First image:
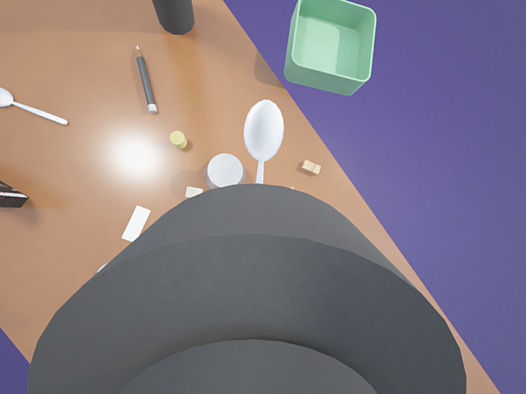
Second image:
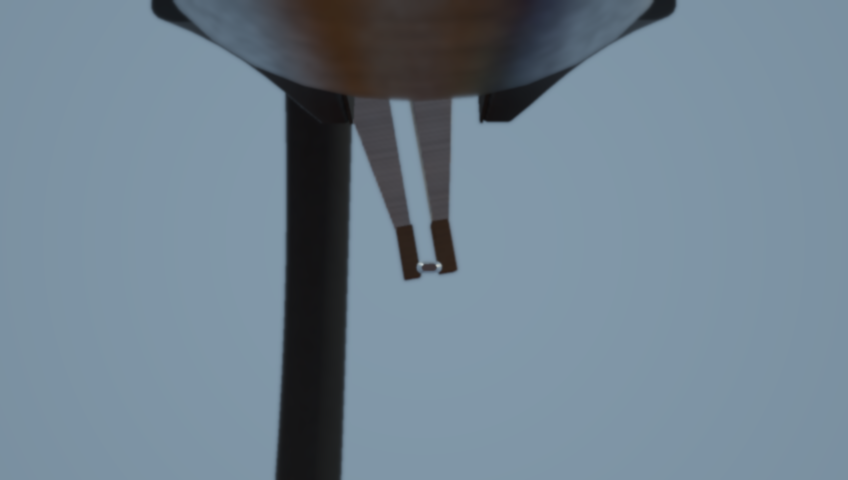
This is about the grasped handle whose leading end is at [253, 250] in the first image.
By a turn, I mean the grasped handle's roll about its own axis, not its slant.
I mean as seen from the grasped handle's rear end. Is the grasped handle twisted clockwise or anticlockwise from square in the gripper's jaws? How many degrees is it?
8° anticlockwise
